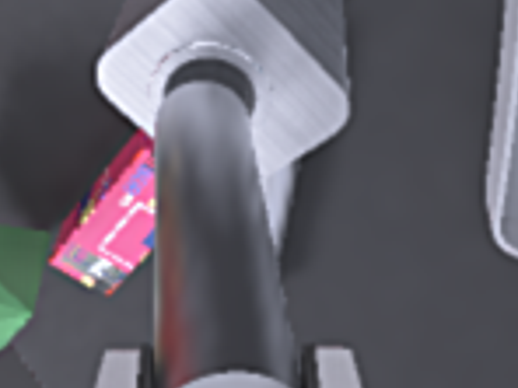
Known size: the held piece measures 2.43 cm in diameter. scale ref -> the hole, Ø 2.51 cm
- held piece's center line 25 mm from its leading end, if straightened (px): (190, 182)
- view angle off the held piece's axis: 26 deg
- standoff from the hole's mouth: 9.6 mm
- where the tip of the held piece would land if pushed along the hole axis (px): (205, 104)
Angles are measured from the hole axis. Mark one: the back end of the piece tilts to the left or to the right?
right
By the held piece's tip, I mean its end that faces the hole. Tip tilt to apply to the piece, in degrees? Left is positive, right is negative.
-7°
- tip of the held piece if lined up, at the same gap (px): (205, 117)
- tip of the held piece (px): (201, 124)
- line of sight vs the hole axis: 32 deg
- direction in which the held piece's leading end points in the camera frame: [-0.06, -0.63, 0.77]
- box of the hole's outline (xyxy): [163, 57, 256, 136]
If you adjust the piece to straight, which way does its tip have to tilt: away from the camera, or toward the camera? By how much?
Toward the camera, 9 degrees
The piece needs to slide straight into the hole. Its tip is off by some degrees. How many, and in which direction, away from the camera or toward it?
9 degrees, away from the camera.
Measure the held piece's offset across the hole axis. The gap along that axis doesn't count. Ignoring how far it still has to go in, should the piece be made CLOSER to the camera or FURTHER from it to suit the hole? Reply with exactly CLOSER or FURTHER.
CLOSER
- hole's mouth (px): (209, 97)
